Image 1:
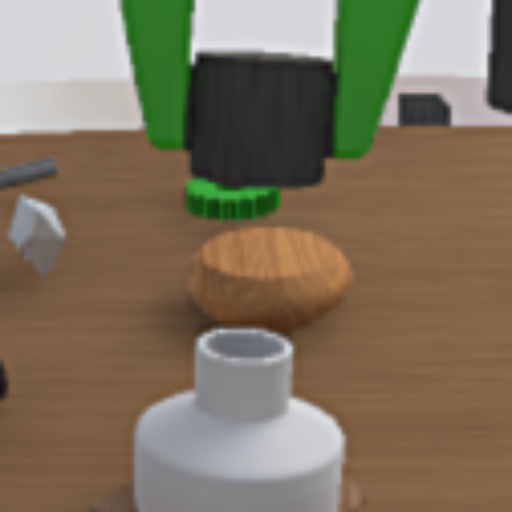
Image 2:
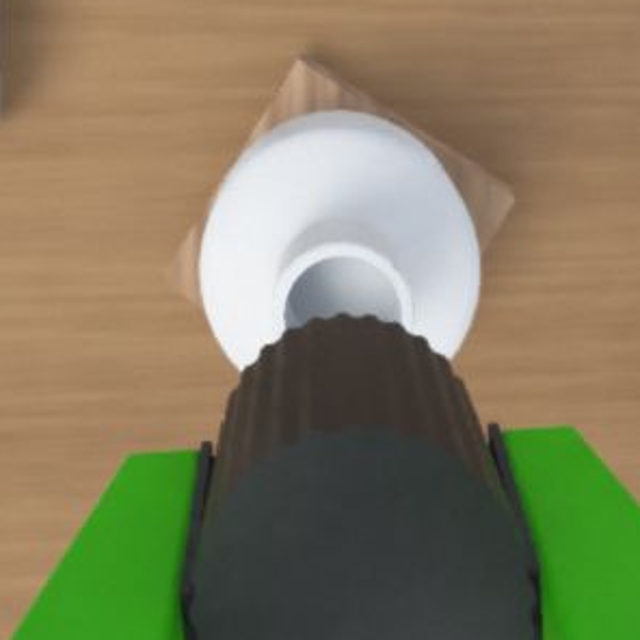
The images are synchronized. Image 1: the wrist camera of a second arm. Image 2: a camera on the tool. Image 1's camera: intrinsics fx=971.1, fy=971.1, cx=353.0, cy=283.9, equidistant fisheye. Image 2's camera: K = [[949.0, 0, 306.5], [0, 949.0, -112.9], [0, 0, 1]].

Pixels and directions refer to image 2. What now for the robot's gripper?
It's lined up and straight, so push it straight on.
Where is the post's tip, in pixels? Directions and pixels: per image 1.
(244, 344)
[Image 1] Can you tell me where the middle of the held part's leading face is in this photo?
(256, 175)
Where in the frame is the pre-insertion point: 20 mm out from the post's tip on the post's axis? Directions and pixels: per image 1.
(250, 251)
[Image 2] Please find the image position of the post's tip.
(342, 316)
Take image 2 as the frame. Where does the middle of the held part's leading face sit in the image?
(349, 447)
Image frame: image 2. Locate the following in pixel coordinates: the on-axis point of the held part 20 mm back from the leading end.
(359, 573)
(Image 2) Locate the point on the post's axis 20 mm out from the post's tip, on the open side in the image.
(347, 379)
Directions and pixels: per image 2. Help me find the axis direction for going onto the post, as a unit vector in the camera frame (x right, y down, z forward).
[0.01, 0.08, 1.00]
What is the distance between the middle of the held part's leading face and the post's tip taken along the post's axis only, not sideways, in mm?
35.7 mm
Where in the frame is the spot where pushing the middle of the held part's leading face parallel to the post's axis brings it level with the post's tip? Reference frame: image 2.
(341, 316)
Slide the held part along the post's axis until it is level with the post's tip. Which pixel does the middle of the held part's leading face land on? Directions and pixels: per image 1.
(245, 344)
